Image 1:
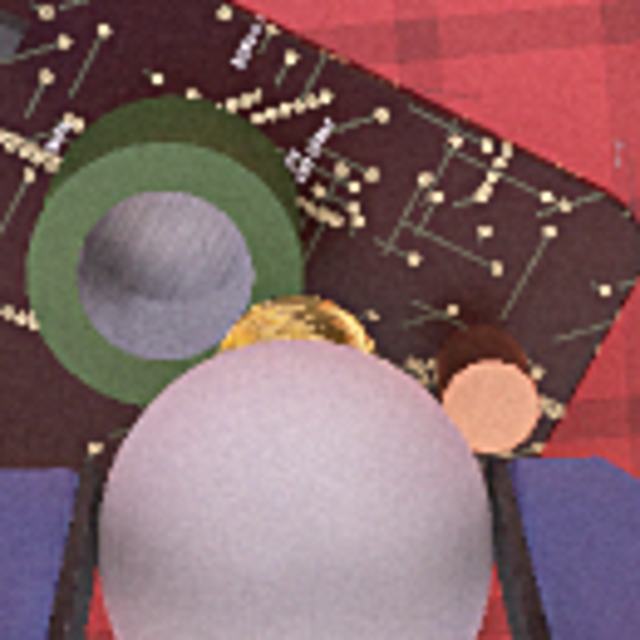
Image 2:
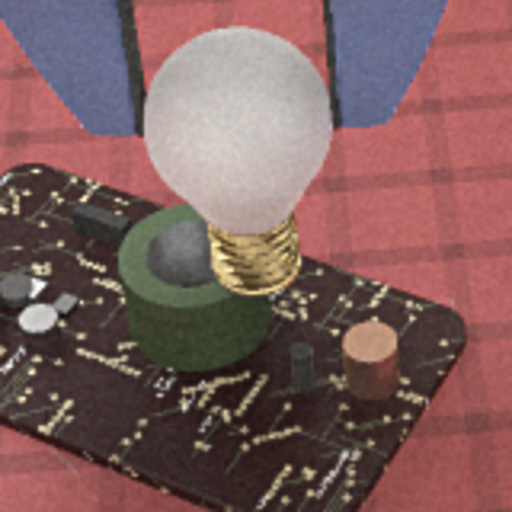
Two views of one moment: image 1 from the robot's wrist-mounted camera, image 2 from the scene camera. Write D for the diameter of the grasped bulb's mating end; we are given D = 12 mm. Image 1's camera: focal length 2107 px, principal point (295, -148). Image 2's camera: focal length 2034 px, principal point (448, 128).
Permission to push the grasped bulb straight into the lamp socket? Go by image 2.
No. Shift the grasped bulb 8.7 mm to the left and 7.4 mm away from the viewer. Then push it straight in.
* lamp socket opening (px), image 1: (164, 276)
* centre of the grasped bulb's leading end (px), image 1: (297, 369)
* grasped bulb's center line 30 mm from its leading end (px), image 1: (295, 571)
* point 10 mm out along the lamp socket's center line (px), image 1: (157, 325)
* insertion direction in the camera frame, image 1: [-0.01, -0.14, 0.99]
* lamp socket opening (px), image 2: (191, 253)
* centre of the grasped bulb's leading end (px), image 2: (257, 266)
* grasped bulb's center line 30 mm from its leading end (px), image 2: (235, 100)
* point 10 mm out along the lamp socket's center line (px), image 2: (184, 201)
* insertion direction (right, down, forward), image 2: [0.02, 0.75, 0.67]
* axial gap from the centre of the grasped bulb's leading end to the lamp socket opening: 3.2 mm
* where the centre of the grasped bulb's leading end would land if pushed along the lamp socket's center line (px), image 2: (259, 282)
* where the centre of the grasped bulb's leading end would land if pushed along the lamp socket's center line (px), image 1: (296, 352)

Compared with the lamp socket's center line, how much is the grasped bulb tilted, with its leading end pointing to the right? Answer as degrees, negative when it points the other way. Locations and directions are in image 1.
0.8
